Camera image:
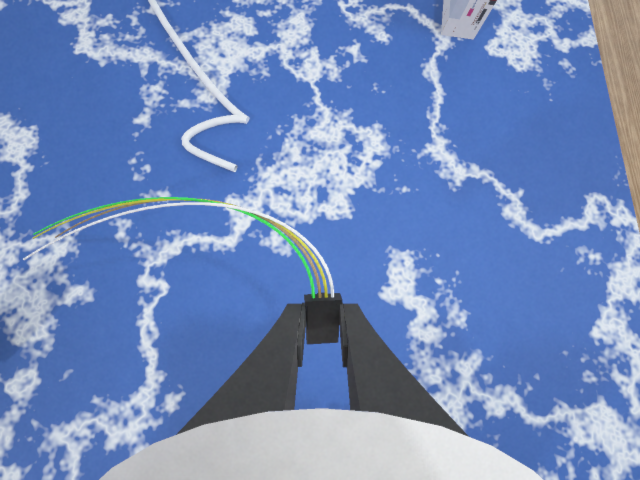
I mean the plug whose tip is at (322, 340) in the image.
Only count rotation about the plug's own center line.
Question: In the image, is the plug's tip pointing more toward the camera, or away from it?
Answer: away
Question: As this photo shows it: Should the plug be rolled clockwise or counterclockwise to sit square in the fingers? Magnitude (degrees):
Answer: 7° clockwise
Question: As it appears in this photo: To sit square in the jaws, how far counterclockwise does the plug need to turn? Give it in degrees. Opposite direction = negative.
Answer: -7
